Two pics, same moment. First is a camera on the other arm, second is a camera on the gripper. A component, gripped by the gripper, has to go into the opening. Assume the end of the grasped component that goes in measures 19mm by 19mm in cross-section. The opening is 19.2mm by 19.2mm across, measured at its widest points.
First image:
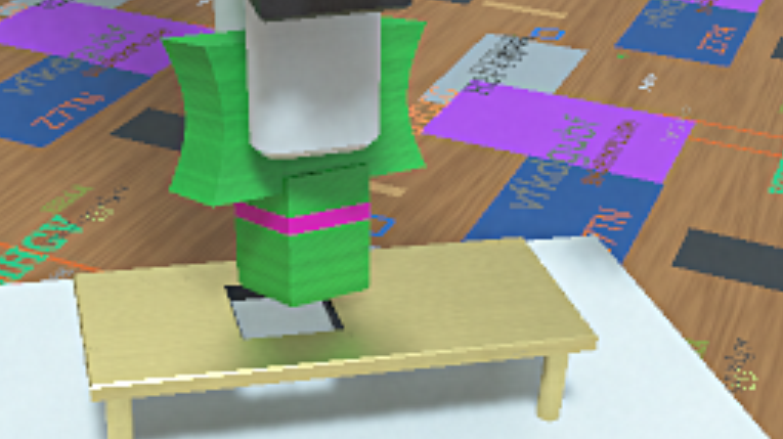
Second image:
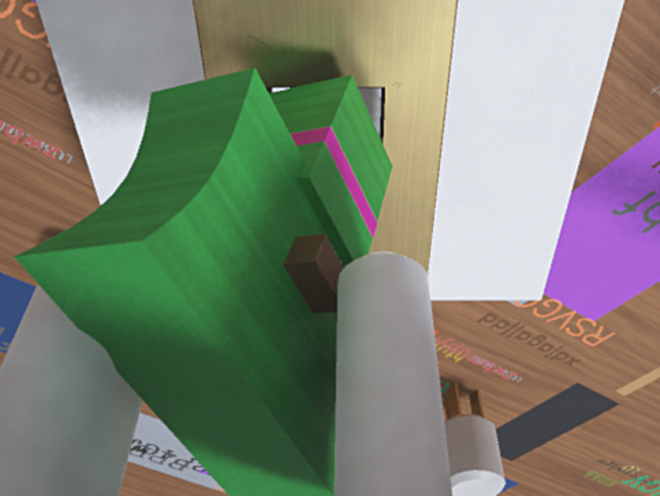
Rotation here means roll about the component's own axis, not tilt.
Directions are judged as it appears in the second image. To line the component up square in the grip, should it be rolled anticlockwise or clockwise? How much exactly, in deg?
Clockwise, 22 degrees
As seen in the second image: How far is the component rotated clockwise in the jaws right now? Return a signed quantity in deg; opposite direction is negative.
-22
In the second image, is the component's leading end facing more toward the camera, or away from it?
Away
